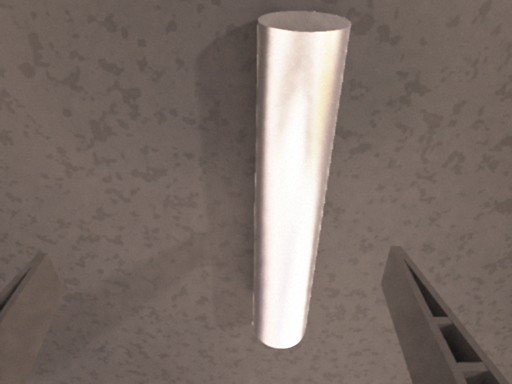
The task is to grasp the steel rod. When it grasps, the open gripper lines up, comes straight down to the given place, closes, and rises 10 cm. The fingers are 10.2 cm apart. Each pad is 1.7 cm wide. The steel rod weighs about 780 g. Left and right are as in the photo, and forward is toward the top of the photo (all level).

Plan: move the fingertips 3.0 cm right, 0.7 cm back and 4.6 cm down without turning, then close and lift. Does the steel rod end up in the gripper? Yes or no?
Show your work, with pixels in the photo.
Open fingertips: (178, 200) and (422, 195)
Their height above the table: 1.4 cm
Way in: clear.
The fingers overlap it by 1.5 cm from their tips.
Width at the pads: 2.8 cm
Once gripped, the pads press on it head-on.
Weight: about 780 g
Center of mass: (288, 213), 0.7 cm horizontally from the middle of where it's gripped
The pads can hold that.
Answer: Yes

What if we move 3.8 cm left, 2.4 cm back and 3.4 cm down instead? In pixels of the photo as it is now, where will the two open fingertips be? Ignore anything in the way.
(15, 251) and (260, 246)

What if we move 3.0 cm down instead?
(88, 211) and (362, 206)

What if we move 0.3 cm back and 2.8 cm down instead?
(88, 219) and (362, 214)
